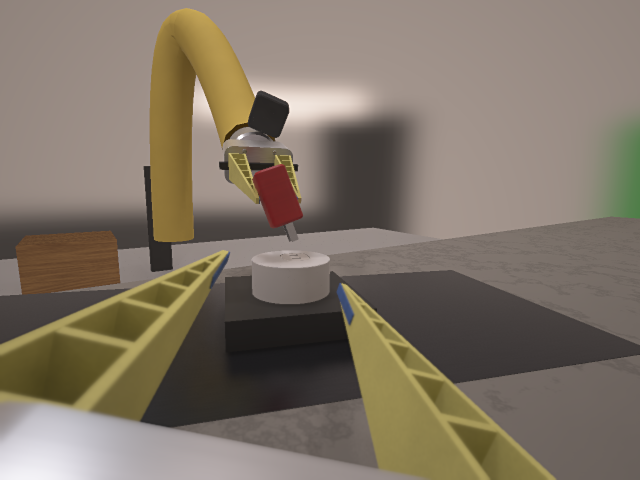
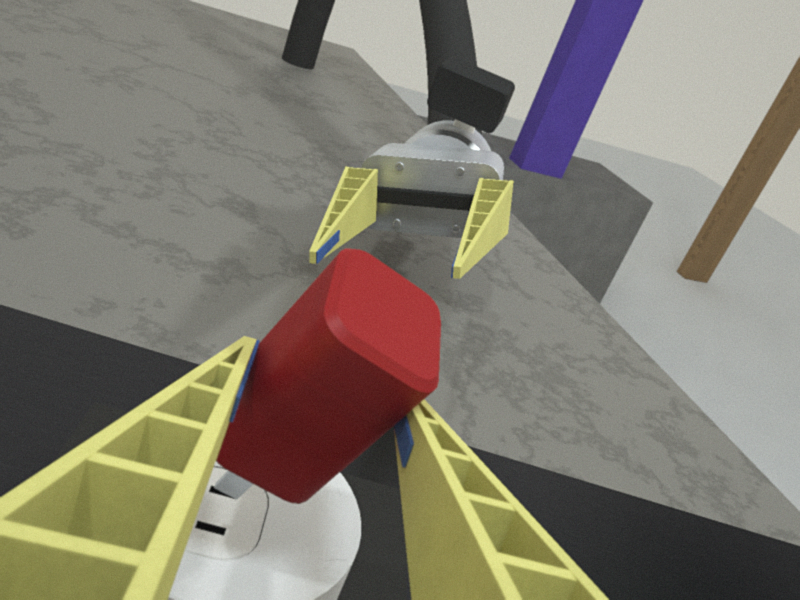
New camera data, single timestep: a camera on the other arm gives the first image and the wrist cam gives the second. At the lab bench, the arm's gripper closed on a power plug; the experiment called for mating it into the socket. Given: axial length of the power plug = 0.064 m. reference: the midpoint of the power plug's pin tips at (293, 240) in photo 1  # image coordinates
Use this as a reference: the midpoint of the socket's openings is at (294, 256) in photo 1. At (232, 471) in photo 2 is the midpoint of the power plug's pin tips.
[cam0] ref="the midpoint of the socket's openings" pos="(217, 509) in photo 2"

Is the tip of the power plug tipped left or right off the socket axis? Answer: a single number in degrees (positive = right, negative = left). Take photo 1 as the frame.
21

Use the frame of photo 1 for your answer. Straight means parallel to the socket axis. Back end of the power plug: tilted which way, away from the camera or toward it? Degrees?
Away from the camera, 5°

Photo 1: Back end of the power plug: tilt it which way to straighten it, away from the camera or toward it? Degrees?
Toward the camera, 5°

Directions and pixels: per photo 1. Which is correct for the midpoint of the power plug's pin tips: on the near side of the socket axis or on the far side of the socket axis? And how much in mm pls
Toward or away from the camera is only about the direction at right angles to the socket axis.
Far side, 0.5 mm

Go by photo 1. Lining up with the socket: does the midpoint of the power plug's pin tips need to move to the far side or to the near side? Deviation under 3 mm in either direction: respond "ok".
ok

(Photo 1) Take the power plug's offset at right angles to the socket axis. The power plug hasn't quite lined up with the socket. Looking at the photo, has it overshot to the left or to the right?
It has overshot to the left.

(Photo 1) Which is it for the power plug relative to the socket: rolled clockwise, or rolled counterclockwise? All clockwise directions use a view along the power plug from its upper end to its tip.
Counterclockwise
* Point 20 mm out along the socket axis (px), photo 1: (295, 234)
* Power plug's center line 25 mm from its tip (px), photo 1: (283, 213)
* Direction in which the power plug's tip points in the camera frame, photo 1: [0.35, 0.93, 0.10]
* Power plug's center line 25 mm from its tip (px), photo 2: (287, 416)
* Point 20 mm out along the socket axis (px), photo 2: (235, 450)
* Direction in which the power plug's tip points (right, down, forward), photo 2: [-0.61, 0.61, 0.50]
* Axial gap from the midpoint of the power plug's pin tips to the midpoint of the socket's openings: 14.2 mm
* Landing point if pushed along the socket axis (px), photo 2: (220, 512)
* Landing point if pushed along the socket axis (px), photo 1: (293, 256)
